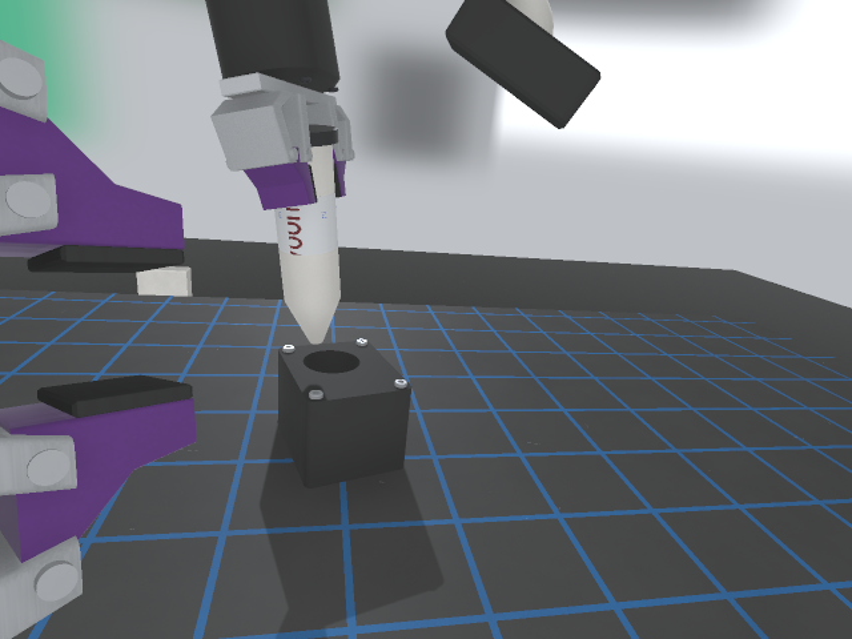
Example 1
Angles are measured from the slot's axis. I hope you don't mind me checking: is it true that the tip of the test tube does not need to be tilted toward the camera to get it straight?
No

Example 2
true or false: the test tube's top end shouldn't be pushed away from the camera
false

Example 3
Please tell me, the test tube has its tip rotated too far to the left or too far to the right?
Too far to the right.

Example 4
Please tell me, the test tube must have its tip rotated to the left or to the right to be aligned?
To the left.

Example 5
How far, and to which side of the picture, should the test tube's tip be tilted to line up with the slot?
6° to the left

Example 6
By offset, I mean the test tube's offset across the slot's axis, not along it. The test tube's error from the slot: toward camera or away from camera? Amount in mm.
Toward camera, 8.0 mm.

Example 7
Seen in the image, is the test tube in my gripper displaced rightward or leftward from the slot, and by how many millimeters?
Leftward, 8.8 mm

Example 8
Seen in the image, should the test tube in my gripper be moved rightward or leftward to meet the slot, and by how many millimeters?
Rightward, 8.8 mm

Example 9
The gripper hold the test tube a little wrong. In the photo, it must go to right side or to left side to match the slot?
Right side
